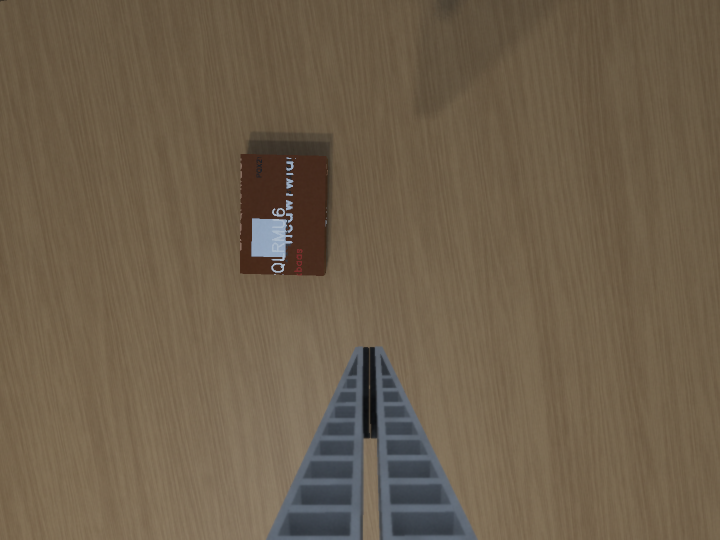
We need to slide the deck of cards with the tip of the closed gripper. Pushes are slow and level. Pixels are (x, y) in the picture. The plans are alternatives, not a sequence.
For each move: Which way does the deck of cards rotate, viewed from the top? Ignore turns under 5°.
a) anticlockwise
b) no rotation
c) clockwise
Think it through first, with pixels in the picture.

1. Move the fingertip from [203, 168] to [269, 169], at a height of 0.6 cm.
Center of mass: [284, 215]
Looking along the push, its line passes 3.2 cm left of the center of mass.
Pushing on the left turns it clockwise.
Answer: c

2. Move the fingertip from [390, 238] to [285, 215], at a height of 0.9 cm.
Center of mass: [284, 215]
The line of the push goes through the center of mass.
That leaves almost no lever to turn it.
Answer: b

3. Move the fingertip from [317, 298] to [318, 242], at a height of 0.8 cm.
Center of mass: [284, 215]
Looking along the push, its line passes 2.4 cm right of the center of mass.
Pushing on the right turns it counterclockwise.
Answer: a

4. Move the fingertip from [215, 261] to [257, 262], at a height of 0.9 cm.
Center of mass: [284, 215]
Looking along the push, its line passes 3.4 cm right of the center of mass.
Pushing on the right turns it counterclockwise.
Answer: a

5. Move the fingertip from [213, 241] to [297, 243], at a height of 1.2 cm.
Center of mass: [284, 215]
Looking along the push, its line passes 1.9 cm right of the center of mass.
Pushing on the right turns it counterclockwise.
Answer: a
